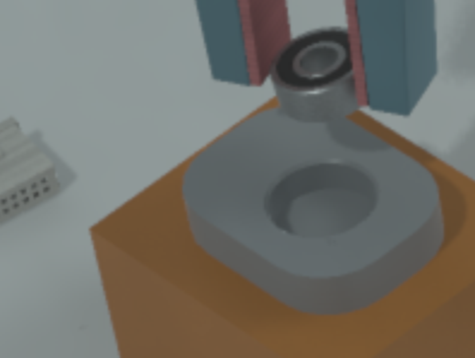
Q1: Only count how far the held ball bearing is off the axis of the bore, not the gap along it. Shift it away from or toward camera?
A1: Toward
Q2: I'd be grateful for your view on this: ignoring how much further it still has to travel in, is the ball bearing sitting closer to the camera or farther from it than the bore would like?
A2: farther
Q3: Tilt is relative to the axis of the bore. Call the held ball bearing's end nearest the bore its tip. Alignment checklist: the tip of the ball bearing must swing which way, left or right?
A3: left
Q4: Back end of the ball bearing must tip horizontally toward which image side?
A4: Right
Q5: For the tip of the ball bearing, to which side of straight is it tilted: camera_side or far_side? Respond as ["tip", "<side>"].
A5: ["tip", "camera_side"]
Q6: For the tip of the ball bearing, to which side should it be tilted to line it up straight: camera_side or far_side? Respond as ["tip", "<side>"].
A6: ["tip", "far_side"]
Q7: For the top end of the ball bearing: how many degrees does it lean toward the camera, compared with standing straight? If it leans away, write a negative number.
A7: -4.2°
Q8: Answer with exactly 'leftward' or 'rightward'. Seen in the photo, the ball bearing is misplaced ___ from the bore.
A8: rightward
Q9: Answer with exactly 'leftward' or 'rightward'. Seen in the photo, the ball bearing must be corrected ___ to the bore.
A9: leftward
